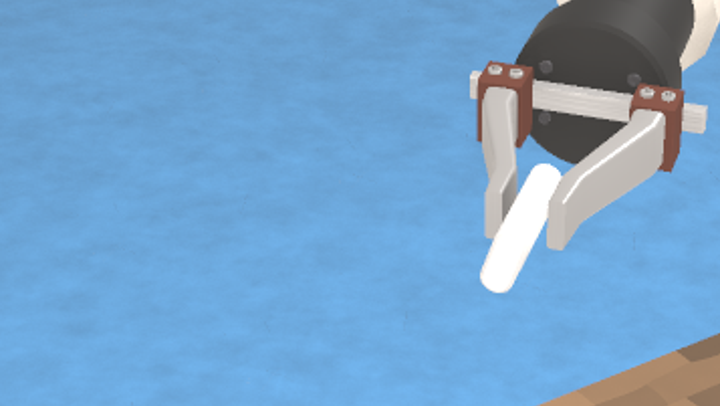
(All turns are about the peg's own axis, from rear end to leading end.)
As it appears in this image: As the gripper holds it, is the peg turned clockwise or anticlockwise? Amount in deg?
18 degrees clockwise

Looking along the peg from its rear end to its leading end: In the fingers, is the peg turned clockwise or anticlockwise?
anticlockwise
